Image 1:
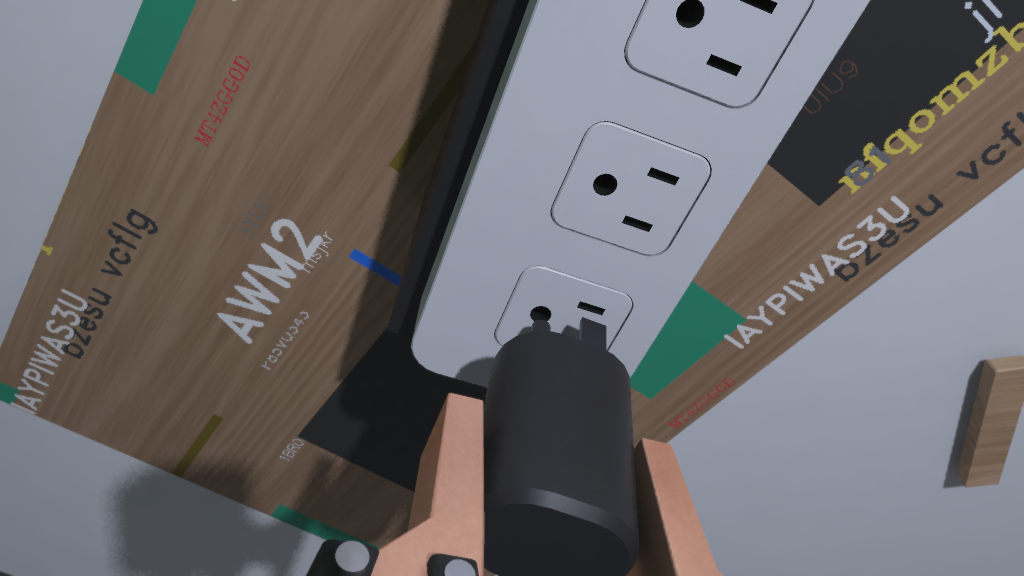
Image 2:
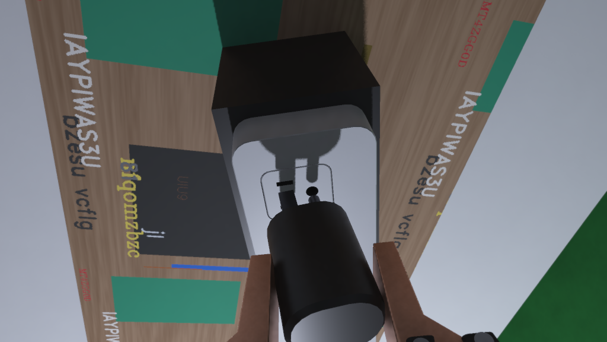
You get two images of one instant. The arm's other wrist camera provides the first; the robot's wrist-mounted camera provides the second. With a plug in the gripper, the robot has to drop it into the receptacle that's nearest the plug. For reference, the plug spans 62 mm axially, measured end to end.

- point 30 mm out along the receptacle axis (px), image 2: (306, 243)
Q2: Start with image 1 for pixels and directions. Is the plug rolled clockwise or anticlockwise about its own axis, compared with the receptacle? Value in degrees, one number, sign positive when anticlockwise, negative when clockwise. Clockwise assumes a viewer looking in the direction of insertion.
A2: -0.1
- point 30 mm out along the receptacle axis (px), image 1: (567, 405)
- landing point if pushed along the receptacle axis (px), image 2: (298, 193)
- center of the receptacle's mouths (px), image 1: (562, 321)
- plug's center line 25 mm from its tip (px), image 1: (558, 404)
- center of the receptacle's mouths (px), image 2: (298, 193)
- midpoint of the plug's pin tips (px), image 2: (299, 201)
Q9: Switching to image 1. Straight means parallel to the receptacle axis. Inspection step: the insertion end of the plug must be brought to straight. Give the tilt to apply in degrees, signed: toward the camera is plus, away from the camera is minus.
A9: 1.7°
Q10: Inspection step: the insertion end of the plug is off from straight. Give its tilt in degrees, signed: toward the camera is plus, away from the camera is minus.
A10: -1.7°
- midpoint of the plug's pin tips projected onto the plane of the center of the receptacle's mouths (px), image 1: (562, 320)
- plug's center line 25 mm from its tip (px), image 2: (312, 243)
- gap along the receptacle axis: 5.5 mm
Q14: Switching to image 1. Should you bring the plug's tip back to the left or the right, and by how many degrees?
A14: The left, 4.7°
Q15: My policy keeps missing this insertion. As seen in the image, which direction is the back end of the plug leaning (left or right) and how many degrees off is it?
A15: Left, 4.7 degrees
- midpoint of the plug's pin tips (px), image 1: (563, 334)
